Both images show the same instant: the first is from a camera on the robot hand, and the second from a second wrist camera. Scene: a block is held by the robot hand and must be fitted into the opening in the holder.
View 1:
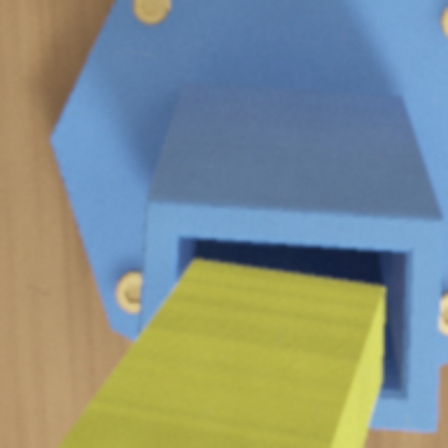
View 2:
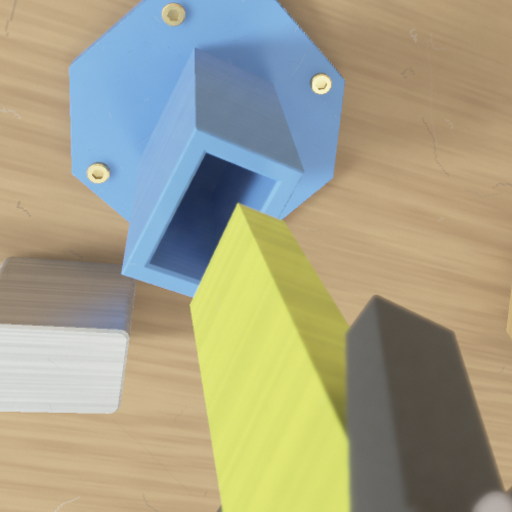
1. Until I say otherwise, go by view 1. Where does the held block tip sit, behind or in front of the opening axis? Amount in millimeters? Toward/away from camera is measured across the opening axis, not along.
in front, 4.9 mm
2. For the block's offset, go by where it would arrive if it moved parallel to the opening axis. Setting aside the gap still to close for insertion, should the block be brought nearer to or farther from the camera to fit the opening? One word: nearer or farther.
farther
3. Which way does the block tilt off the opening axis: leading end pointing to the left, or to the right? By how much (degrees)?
right, 11°
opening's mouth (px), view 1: (289, 315)
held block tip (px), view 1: (286, 318)
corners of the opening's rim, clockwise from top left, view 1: (177, 238), (407, 253), (402, 393), (170, 377)
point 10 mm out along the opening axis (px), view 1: (289, 348)
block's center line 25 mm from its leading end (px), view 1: (238, 416)
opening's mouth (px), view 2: (212, 224)
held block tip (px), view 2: (237, 261)
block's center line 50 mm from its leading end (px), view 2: (286, 399)
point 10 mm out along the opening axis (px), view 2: (214, 247)
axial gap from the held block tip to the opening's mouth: 13.3 mm
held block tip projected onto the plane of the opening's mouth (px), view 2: (233, 229)
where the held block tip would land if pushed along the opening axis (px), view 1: (286, 275)
